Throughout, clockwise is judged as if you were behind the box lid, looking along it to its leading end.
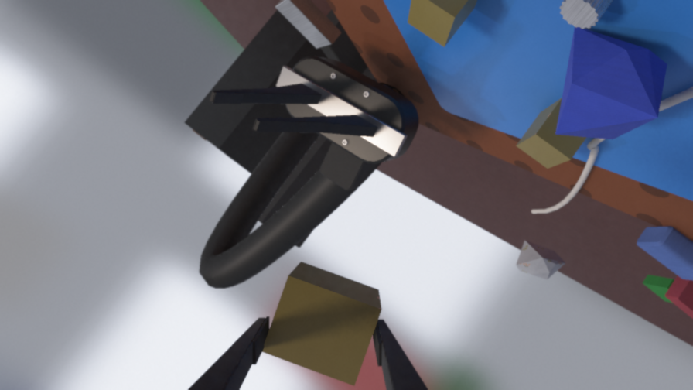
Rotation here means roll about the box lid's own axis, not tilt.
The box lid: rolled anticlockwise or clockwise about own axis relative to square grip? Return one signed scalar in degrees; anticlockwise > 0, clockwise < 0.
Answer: -19
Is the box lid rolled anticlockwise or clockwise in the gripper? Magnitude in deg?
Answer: Clockwise, 19 deg
